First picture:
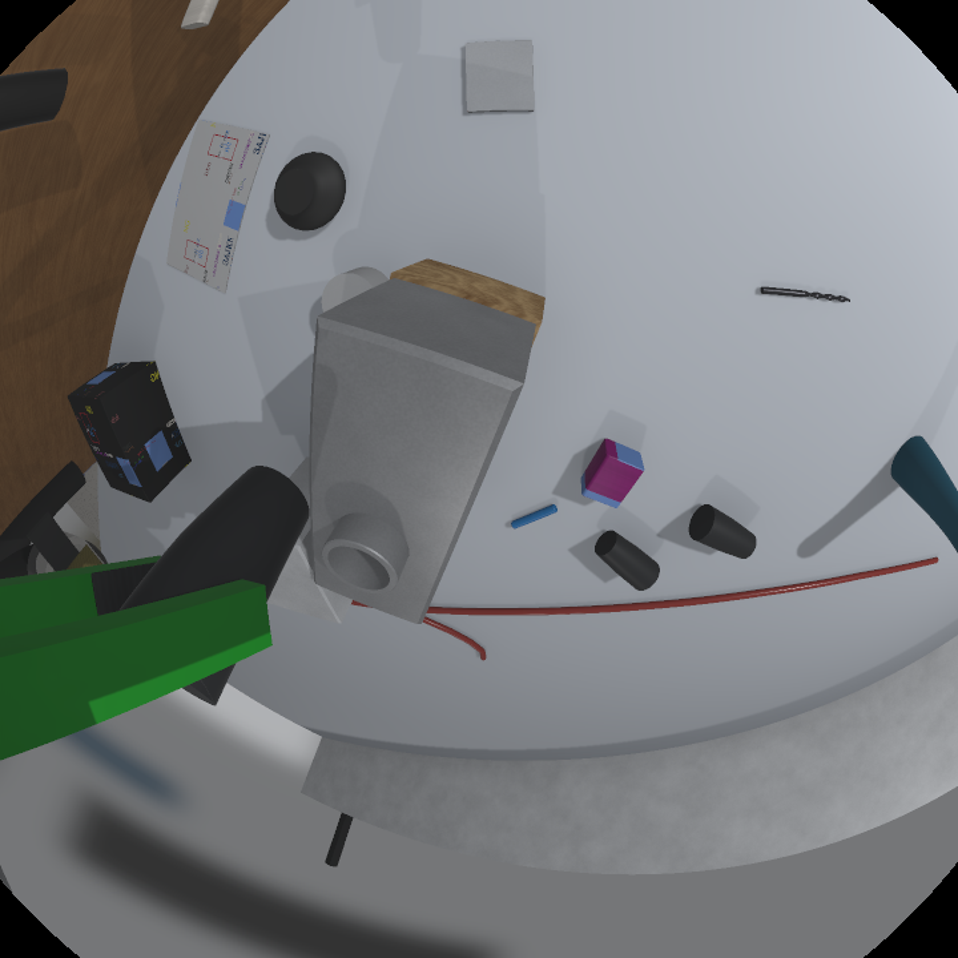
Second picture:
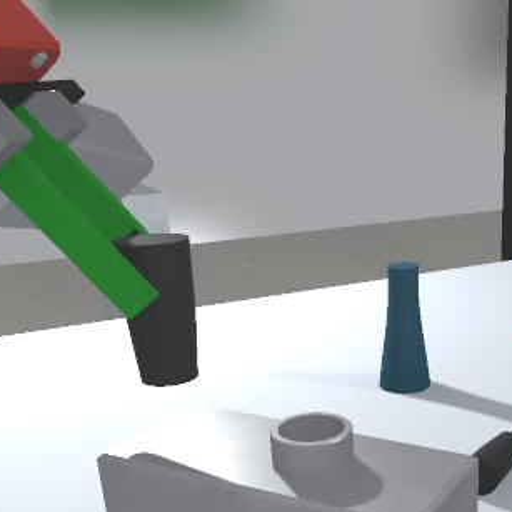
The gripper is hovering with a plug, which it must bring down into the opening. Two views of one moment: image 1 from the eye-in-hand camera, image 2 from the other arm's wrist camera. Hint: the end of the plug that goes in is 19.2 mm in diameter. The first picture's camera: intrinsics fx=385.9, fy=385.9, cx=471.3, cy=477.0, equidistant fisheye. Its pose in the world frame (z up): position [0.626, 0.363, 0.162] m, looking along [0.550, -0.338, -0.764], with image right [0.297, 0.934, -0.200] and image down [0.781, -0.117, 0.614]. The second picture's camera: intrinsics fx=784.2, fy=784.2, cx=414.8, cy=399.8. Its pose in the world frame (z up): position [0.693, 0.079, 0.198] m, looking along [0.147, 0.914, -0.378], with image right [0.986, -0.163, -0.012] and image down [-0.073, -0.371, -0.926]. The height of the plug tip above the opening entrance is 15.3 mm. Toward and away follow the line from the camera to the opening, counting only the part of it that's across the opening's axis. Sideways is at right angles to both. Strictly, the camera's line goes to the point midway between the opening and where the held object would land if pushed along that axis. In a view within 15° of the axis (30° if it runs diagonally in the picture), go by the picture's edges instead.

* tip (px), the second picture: (170, 377)
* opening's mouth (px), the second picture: (311, 427)

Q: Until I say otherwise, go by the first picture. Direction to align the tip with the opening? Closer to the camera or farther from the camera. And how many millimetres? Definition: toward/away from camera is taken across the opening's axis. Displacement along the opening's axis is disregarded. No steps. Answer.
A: farther, 31 mm

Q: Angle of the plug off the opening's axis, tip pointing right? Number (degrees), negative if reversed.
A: -1

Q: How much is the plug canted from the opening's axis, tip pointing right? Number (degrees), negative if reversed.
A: -1
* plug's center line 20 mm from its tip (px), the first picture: (220, 573)
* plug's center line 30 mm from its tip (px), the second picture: (155, 275)
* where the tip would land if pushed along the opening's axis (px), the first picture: (311, 453)
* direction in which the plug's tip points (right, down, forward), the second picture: [0.02, 0.93, 0.36]
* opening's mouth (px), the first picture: (358, 569)
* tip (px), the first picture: (275, 498)
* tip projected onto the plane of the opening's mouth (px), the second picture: (176, 425)
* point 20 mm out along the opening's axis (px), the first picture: (330, 626)
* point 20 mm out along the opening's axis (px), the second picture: (307, 363)
